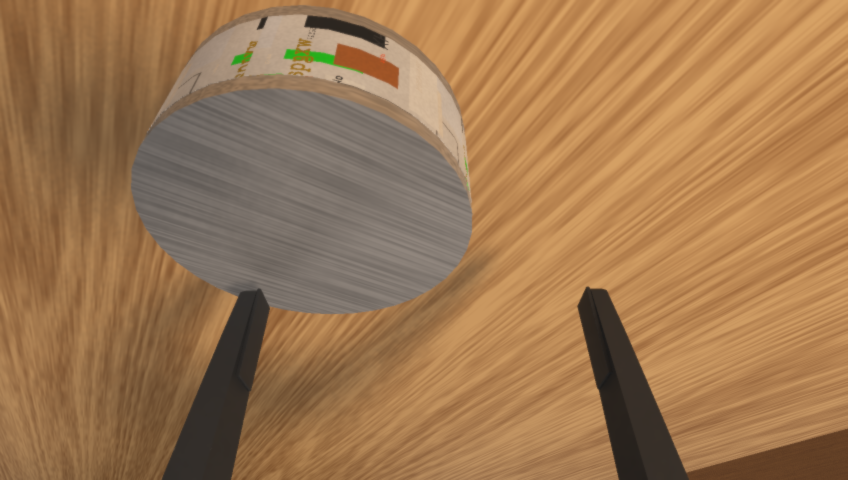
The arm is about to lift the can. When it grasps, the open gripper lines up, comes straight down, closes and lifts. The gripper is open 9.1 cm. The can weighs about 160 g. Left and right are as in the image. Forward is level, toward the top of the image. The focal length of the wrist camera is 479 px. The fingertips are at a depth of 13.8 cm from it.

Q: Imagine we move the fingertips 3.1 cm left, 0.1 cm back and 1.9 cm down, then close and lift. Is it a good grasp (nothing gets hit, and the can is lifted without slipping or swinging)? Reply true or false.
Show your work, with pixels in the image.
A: Open fingertips: (179, 249) and (469, 247)
Their height above the table: 2.3 cm
Way in: clear.
The fingers overlap it by 1.2 cm from their tips.
Width at the pads: 7.6 cm
Once gripped, the pads press on it about 25° from head-on.
Weight: about 160 g
Center of mass: (319, 184), 2.2 cm horizontally from the middle of where it's gripped
The pads can hold that.
Answer: true

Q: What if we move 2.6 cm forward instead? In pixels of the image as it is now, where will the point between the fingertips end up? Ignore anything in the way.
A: (423, 239)

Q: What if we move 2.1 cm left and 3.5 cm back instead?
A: (363, 352)
